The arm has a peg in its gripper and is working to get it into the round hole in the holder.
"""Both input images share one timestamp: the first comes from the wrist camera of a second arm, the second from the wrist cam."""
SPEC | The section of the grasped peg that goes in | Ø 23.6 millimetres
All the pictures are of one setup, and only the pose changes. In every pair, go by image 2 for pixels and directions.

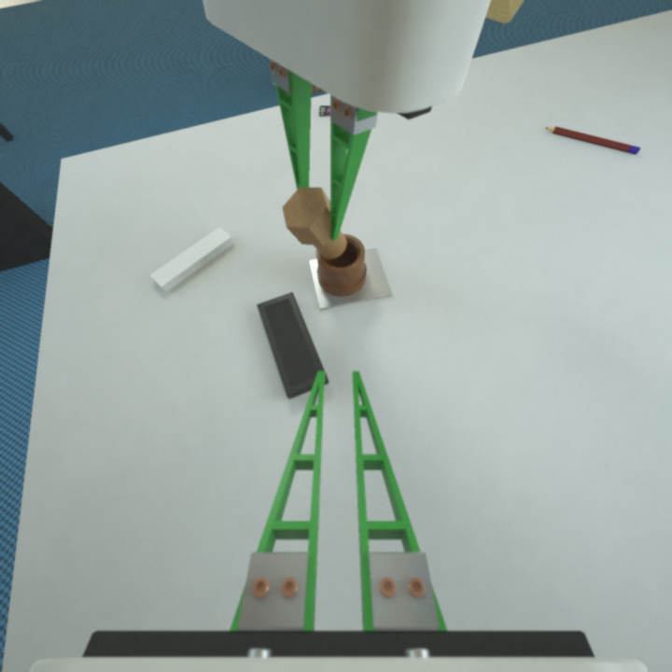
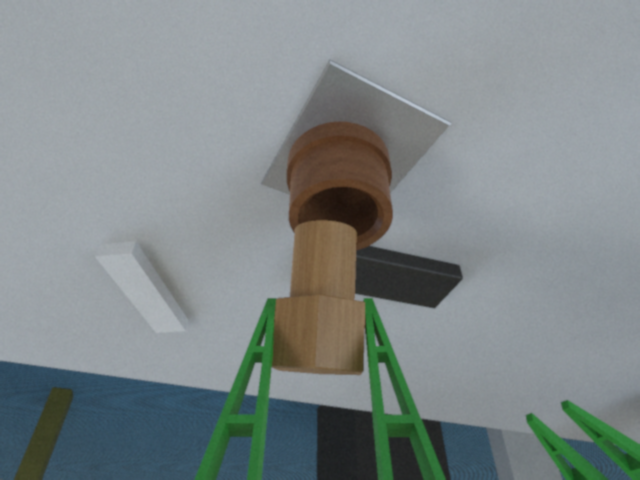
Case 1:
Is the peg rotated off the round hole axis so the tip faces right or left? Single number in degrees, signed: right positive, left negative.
4
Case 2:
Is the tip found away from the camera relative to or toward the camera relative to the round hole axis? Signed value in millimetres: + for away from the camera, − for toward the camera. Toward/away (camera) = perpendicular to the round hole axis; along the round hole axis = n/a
2.6
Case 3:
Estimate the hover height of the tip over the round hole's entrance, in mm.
4.5 mm

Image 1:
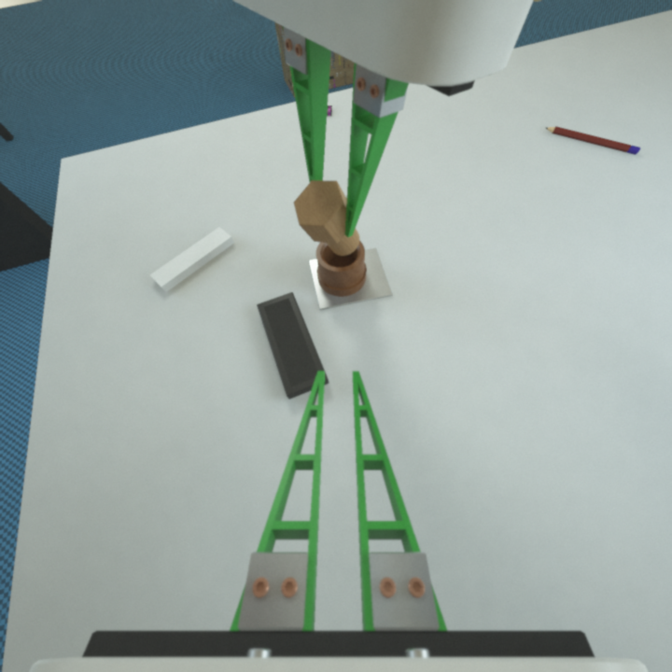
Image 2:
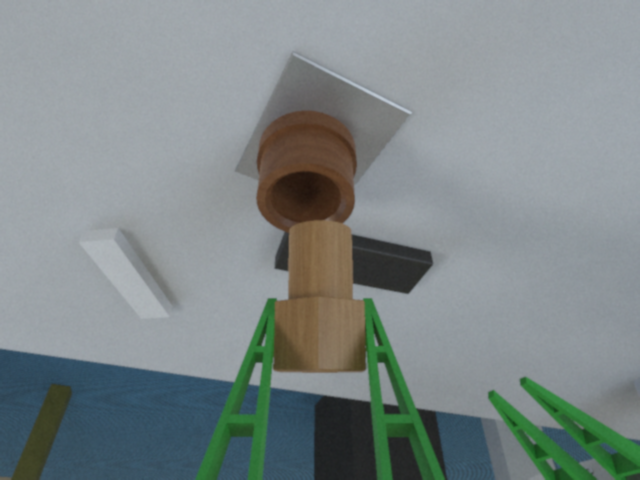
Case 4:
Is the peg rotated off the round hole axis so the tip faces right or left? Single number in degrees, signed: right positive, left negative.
-1
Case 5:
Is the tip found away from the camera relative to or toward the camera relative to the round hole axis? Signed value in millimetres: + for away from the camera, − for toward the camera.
-0.6
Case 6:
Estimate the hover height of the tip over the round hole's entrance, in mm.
16.5 mm

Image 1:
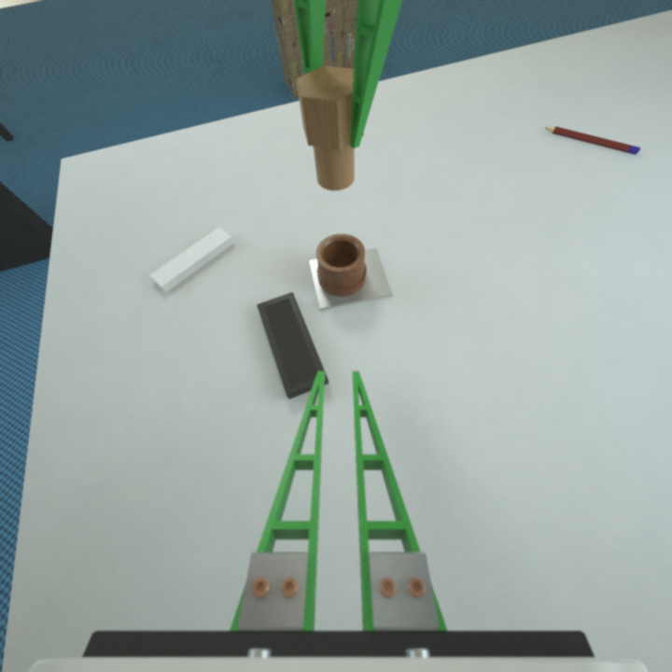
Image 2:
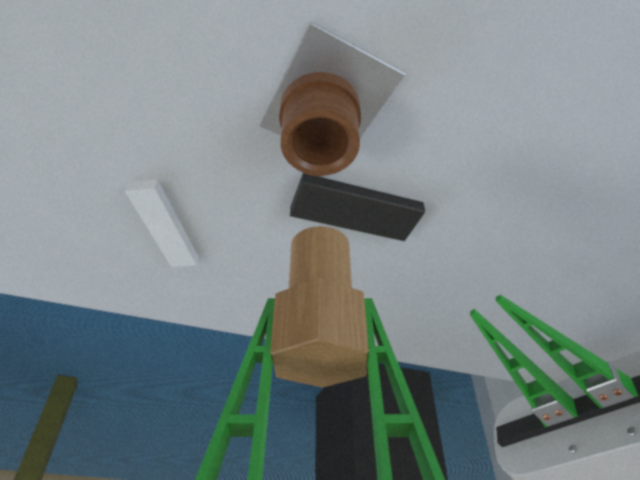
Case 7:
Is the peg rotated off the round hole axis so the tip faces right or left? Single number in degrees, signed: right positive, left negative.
0
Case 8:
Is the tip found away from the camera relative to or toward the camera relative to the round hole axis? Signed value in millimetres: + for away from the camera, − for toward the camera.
0.0
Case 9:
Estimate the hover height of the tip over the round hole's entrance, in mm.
67.0 mm

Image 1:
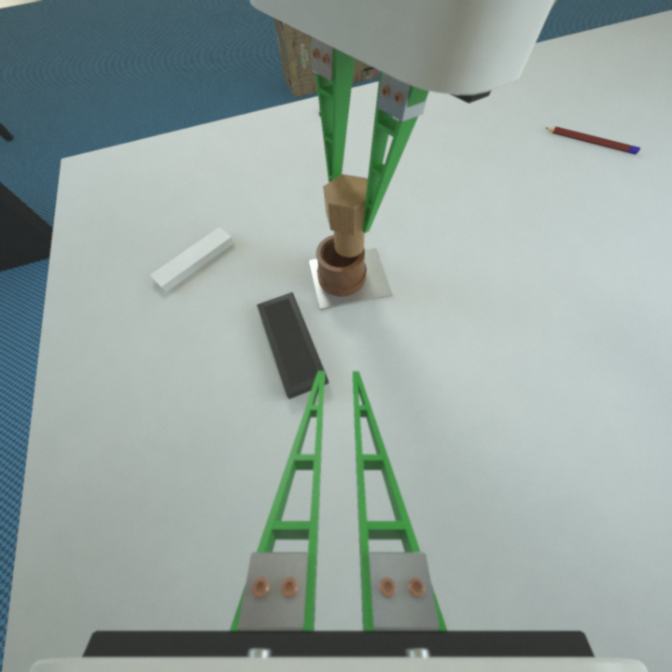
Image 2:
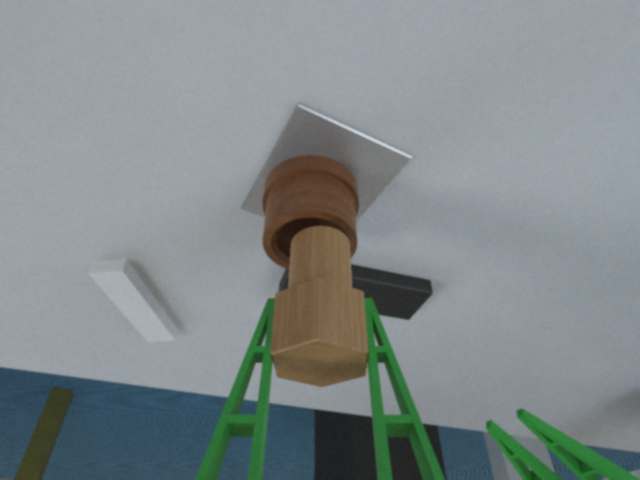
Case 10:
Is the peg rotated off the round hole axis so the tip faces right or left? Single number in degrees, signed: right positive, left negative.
0
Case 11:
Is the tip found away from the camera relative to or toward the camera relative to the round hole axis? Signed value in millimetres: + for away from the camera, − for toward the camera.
-6.3
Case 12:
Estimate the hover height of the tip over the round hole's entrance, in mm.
6.2 mm

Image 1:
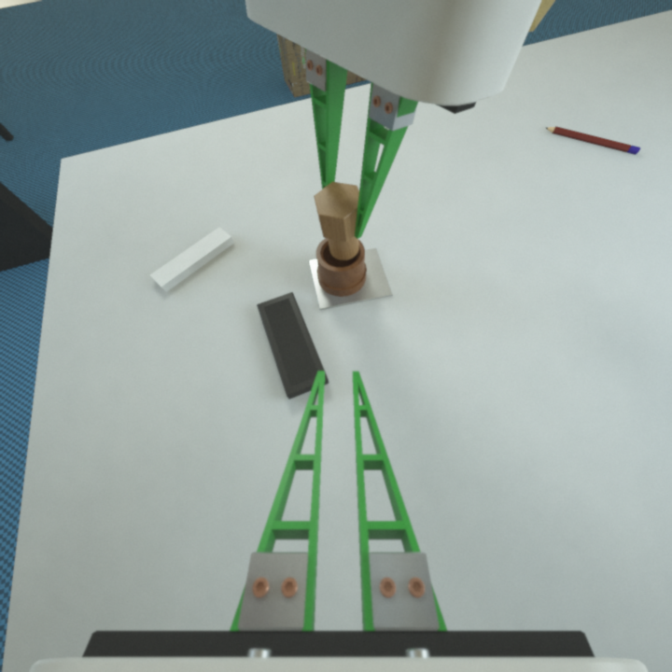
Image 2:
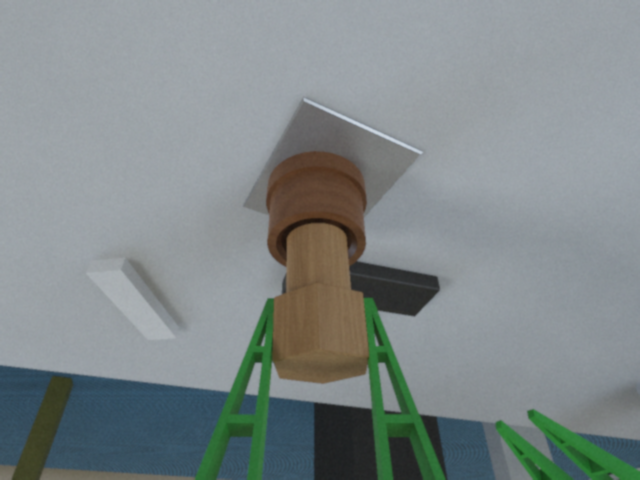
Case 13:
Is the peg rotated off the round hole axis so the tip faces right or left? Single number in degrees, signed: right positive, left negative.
-2
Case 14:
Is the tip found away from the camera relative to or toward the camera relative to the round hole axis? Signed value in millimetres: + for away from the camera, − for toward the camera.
-4.3
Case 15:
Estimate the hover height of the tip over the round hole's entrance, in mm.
1.3 mm
